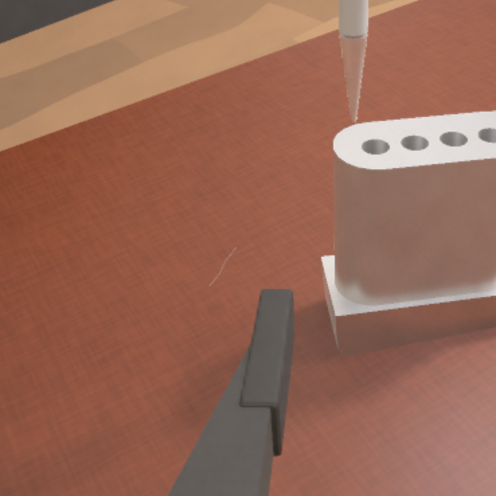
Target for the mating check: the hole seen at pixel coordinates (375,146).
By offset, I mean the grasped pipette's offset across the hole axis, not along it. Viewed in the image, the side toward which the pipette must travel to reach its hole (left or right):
Right

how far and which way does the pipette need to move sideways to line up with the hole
6.1 mm right

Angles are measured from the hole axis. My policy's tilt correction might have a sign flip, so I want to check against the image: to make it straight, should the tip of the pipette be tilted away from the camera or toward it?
The tip should be tilted away from the camera.

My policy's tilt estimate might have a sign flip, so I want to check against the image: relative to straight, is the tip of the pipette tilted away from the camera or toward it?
The tip is tilted toward the camera.

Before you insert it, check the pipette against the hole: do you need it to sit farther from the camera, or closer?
Farther
